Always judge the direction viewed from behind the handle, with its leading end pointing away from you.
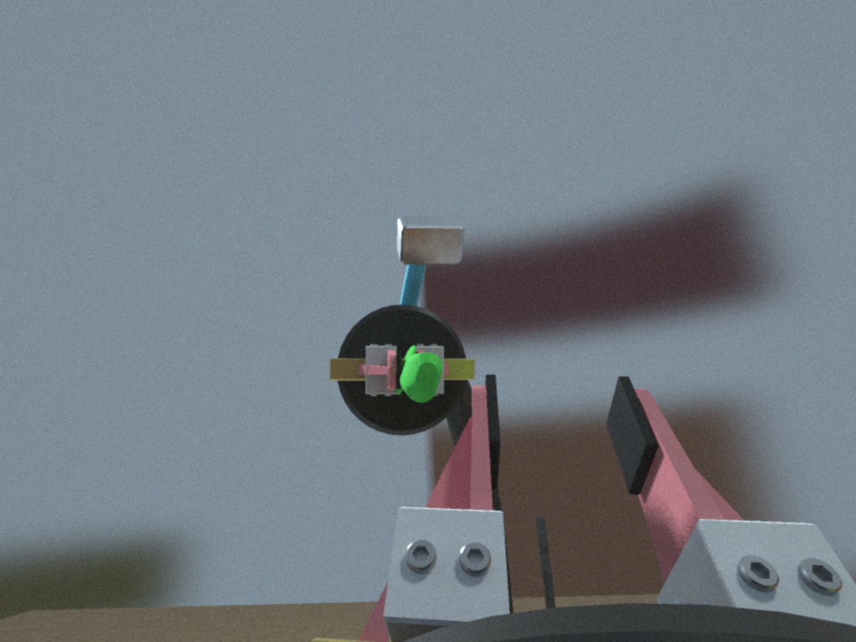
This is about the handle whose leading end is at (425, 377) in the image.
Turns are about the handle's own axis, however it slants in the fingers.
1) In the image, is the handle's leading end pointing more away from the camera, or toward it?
Toward
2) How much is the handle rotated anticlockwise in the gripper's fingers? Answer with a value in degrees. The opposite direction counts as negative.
19
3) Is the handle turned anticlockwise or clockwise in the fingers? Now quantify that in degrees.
Anticlockwise, 19°
